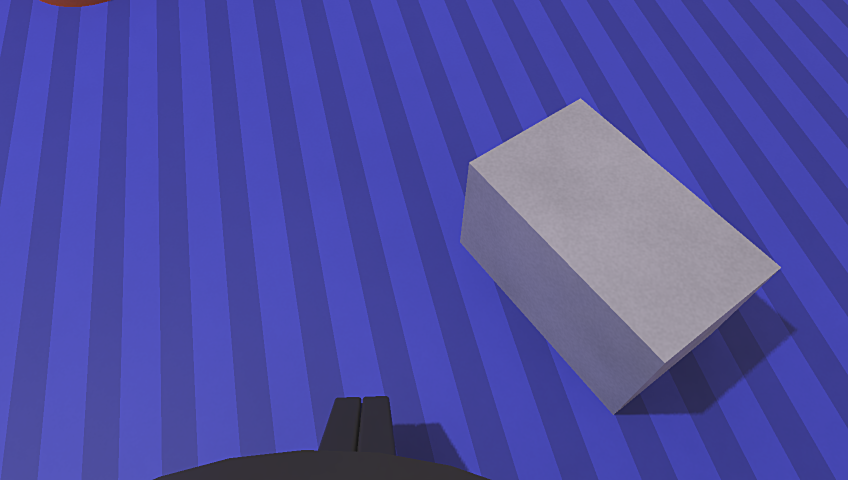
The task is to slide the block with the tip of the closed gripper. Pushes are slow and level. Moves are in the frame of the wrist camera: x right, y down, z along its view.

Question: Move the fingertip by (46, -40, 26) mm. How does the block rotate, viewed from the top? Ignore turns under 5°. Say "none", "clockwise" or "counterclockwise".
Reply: clockwise
